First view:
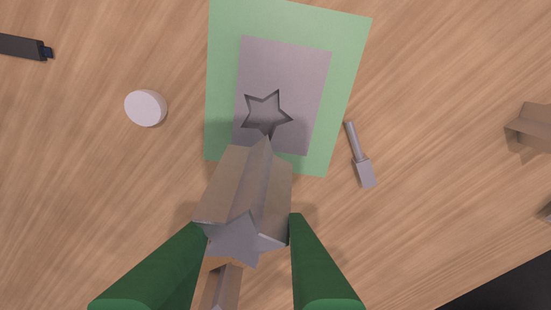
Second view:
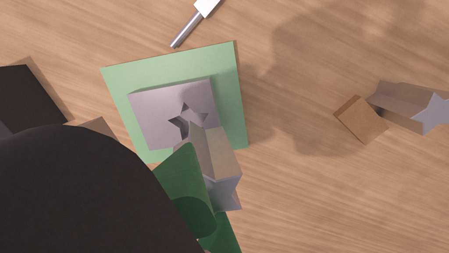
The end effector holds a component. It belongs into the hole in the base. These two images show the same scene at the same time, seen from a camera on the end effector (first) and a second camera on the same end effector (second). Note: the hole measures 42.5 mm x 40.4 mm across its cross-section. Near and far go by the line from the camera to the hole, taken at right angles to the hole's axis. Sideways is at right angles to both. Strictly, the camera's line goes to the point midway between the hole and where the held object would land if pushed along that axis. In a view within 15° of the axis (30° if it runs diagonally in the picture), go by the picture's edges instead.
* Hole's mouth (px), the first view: (265, 115)
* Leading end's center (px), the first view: (258, 161)
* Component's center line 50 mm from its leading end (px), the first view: (240, 231)
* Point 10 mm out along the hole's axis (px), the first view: (264, 118)
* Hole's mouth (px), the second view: (189, 123)
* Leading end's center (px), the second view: (201, 142)
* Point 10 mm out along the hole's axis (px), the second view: (187, 127)
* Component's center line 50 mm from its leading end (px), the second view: (208, 191)
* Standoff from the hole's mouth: 46.2 mm
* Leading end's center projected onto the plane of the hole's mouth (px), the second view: (206, 119)
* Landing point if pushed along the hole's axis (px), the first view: (262, 136)

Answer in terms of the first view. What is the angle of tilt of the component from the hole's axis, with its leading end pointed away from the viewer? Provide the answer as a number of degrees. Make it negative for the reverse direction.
-11

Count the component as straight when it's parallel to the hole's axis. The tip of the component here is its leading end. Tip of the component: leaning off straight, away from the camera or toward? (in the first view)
Toward

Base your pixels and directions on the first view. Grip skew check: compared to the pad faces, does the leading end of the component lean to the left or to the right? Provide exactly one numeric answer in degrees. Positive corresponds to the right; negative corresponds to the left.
5

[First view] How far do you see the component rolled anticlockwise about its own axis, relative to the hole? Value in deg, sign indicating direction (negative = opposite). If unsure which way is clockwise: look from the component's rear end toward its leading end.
10

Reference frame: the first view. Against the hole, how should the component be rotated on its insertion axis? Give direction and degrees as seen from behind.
Clockwise 10°

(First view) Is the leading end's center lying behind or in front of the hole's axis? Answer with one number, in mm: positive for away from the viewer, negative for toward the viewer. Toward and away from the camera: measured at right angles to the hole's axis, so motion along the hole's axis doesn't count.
17.5

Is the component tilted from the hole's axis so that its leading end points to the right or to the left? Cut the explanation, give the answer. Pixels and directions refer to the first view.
Right

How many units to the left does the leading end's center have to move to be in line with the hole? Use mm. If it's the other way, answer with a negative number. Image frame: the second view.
14.8

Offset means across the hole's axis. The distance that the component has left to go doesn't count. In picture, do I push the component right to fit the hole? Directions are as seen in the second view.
No

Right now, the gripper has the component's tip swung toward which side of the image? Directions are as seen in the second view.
Left
